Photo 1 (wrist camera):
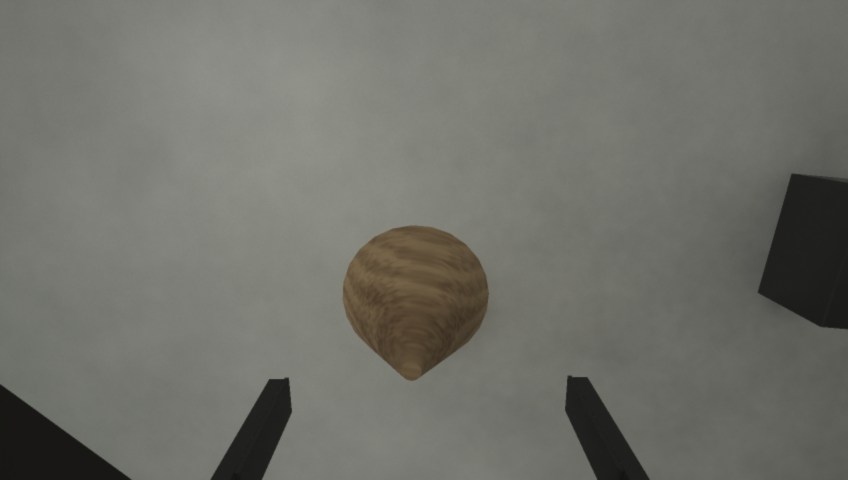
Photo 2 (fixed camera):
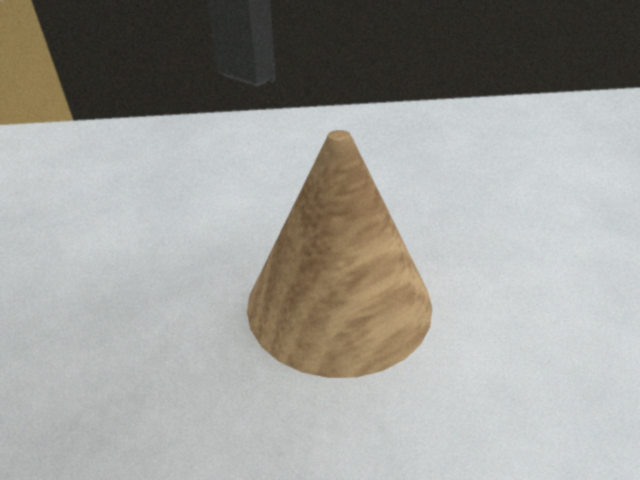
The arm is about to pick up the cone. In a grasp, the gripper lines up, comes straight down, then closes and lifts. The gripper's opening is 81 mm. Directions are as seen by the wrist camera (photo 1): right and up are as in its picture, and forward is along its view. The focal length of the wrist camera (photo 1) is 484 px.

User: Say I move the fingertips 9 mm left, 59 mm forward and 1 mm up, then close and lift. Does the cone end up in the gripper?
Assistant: Yes.
